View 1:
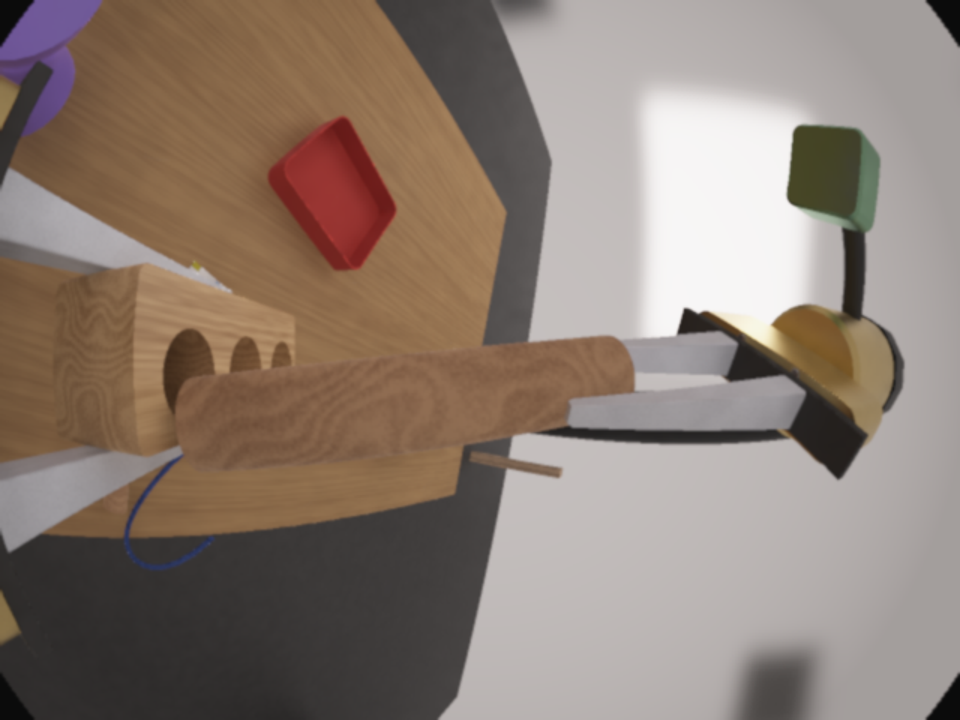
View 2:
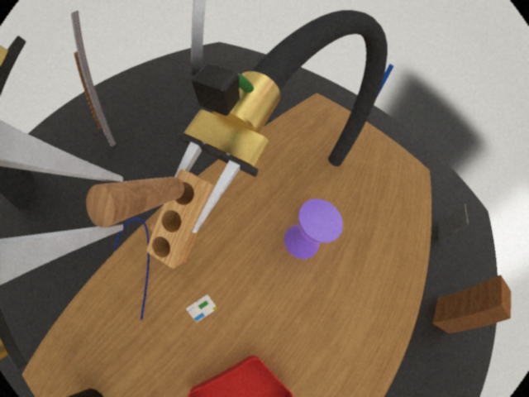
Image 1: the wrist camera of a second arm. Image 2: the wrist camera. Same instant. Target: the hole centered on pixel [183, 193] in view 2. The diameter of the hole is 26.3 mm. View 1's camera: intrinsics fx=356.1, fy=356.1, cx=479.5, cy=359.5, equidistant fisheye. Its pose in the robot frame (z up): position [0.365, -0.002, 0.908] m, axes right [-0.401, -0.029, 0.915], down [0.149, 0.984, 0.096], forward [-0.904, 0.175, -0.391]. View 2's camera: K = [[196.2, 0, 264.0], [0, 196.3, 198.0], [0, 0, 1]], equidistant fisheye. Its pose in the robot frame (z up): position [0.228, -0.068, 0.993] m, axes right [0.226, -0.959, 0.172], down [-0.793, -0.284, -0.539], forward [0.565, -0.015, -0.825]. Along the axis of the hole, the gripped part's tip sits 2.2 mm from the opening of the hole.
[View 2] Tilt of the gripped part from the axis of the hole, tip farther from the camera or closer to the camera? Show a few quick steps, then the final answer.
Tip at (173, 188)
50 mm back along its center line: (153, 192)
If it were straight, that would be at (151, 184)
The difference has a component of 2.6 px closer to the camera
At about 0.89 px/mm, that's 2.6 / 0.89 = 2.9 mm
Its tail end leans asin(2.9 / 50) = 3° that way, so its tip points farther from the camera
So: farther
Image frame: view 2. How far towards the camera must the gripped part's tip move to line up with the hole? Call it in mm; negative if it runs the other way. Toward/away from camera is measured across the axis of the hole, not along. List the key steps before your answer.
View 2: tip at (173, 188), hole at (183, 193)
View 1: tip at (199, 424), hole at (191, 376)
Let g be the gap along the axis, d the offset away from view 2's camera, and s the offset downward in view 2
s ≈ -4.5 mm
In view 2 it looks 12.0 mm out along the axis: 0.38 g + 0.92 d + 0.02 s = 12.0
In view 1 it looks 2.0 mm out along the axis: 0.8 g + 0.22 d + 0.56 s = 2.0
Solving: g = 2.3 mm, d = 12.2 mm
So: 12.2
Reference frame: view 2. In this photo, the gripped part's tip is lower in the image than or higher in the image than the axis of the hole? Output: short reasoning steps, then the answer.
Tip at (173, 188), hole at (183, 193)
Gap along the axis ≈ 2.2 mm
Pushed straight in, it lands at (174, 188)
Its miss has a component of 3.9 px up in the image
Scale that way ≈ 0.88 px/mm
Offset = 3.9 / 0.88 = 4.4 mm
So: higher
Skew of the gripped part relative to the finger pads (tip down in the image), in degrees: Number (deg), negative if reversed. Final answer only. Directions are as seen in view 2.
-9
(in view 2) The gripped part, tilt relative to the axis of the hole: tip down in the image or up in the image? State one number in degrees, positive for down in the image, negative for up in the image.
-9
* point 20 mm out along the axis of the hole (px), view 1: (250, 377)
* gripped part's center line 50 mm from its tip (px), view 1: (370, 407)
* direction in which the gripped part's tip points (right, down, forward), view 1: [-0.95, 0.10, -0.28]
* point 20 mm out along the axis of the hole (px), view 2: (176, 192)
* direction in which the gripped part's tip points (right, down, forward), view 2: [-0.06, -0.13, 0.99]
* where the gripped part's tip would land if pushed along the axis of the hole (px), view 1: (193, 424)
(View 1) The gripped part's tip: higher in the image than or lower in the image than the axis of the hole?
lower
